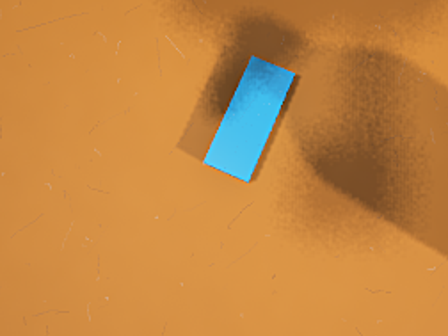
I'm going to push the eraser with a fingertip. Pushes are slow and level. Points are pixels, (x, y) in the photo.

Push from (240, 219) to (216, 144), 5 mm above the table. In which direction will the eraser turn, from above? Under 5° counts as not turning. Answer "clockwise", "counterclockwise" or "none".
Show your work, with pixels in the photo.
In the photo, it goes mostly up.
The center of mass is at (250, 119).
The push's line passes left of the center of mass.
Pushing up, left of the center of mass, turns it clockwise.
Answer: clockwise
